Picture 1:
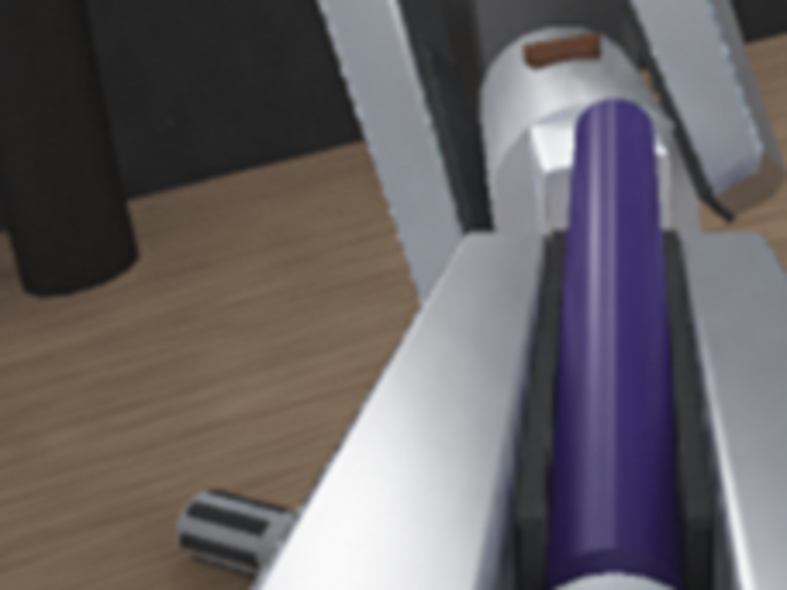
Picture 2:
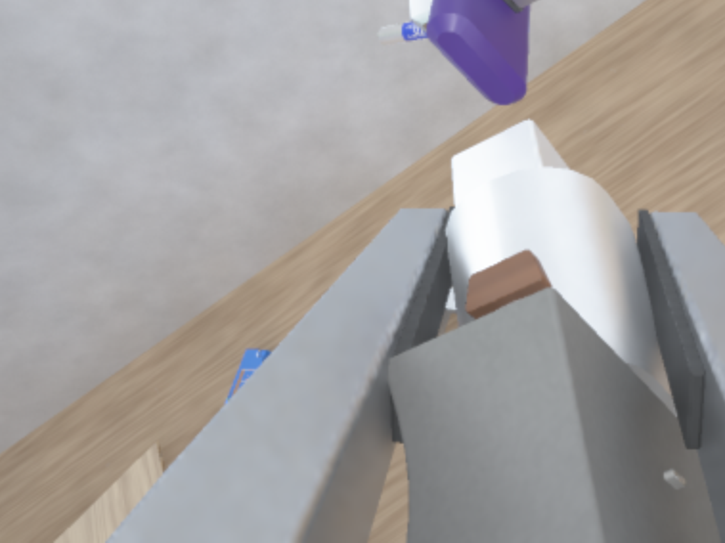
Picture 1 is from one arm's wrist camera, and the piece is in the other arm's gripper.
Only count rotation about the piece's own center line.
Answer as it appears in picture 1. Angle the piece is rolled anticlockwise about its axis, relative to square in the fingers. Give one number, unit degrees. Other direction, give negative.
-28

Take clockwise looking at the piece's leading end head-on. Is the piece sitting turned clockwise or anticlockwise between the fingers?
clockwise
